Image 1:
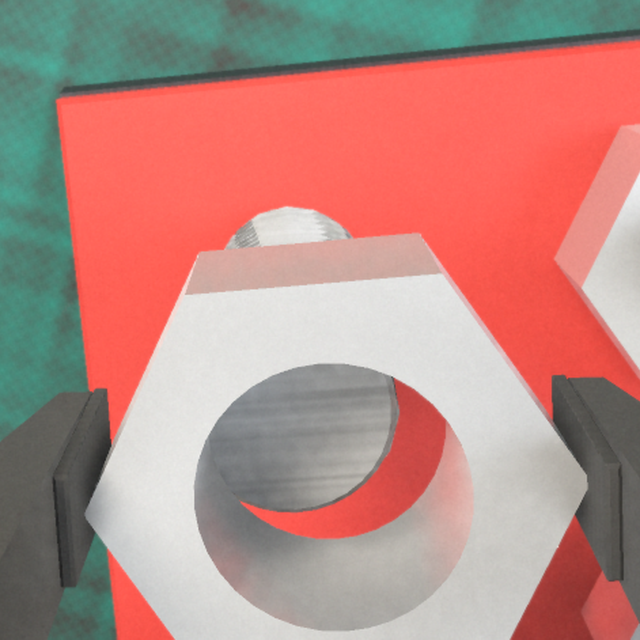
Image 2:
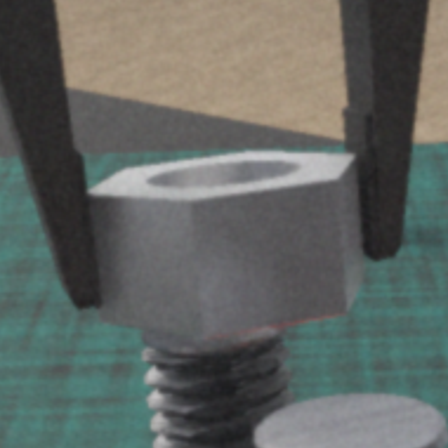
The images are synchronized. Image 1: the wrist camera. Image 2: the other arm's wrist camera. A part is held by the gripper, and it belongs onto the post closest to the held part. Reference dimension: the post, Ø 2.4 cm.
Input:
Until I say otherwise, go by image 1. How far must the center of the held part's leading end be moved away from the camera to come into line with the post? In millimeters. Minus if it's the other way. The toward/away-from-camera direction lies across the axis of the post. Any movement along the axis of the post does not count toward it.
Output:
-0.5

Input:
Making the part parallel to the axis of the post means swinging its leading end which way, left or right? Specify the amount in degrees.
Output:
Right, 0.7°

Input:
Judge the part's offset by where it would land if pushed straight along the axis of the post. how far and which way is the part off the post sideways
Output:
4.0 mm right

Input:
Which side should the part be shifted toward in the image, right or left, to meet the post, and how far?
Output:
Left, 4.0 mm
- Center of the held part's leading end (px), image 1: [325, 425]
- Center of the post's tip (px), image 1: [287, 410]
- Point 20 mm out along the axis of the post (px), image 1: [284, 477]
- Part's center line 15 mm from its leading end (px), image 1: [330, 477]
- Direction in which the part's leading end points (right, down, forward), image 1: [0.09, -0.11, 0.99]
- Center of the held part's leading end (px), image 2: [235, 300]
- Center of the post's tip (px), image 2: [212, 323]
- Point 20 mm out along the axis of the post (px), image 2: [198, 199]
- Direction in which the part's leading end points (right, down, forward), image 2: [0.10, 0.96, 0.25]
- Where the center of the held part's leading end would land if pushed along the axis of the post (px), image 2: [237, 319]
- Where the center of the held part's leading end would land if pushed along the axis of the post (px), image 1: [325, 415]
